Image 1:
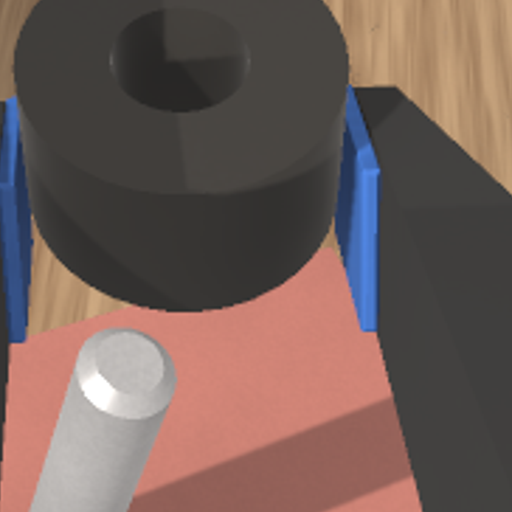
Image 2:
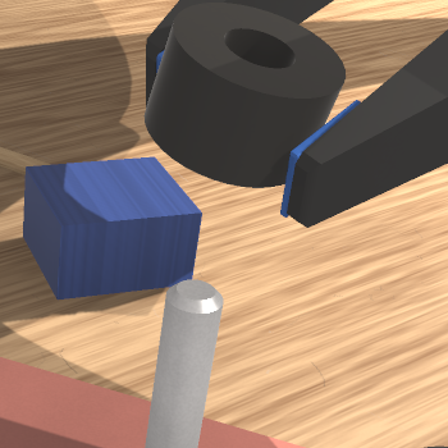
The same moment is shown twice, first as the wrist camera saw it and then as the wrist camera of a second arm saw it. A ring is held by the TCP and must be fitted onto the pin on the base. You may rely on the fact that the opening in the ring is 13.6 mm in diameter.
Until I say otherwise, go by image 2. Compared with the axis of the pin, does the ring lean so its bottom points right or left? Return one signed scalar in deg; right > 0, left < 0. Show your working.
Bottom at (225, 137)
10 mm back along its center line: (242, 92)
If it were straight, that would be at (233, 87)
The difference has a component of 10.0 px right
At about 5.37 px/mm, that's 10.0 / 5.37 = 1.9 mm
Its top leans asin(1.9 / 10) = 11° that way, so its bottom points left
Answer: -11
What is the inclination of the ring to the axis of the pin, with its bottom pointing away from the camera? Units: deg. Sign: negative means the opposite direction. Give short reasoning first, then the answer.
If it were straight, the ring would be seen about 67° from end-on
It's seen about 61° from end-on
Its top leans 67 - 61 = 6° towards the camera, so its bottom points away from the camera
Answer: 6
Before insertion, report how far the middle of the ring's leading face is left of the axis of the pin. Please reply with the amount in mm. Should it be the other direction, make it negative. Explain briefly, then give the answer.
Bottom at (225, 137), pin at (196, 289)
Gap along the axis ≈ 35.6 mm
Pushed straight on, it lands at (200, 292)
Its miss has a component of 4.7 px right
Scale that way ≈ 4.69 px/mm
Offset = 4.7 / 4.69 = 1.0 mm
Answer: -1.0
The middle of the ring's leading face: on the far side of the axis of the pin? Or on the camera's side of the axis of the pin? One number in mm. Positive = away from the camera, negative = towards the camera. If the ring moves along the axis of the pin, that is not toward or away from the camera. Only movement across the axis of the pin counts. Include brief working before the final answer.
Image 2: bottom at (225, 137), pin at (196, 289)
Image 1: bottom at (181, 179), pin at (129, 363)
Let g be the gap along the axis, d the offset away from image 2's camera, and s the offset to the right in image 2
s ≈ 1.0 mm
In image 2 it looks 30.0 mm out along the axis: 0.86 g + 0.52 d = 30.0
In image 1 it looks -1.3 mm across the axis (right is positive): 0.82 d - 0.58 s = -1.3
Solving: g = 35.4 mm, d = -0.9 mm
Answer: -0.9
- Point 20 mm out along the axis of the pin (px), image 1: (163, 267)
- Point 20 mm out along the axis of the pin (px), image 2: (209, 206)
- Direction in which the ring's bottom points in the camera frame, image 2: [-0.22, 0.69, 0.69]
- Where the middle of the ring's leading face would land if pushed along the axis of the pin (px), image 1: (118, 360)
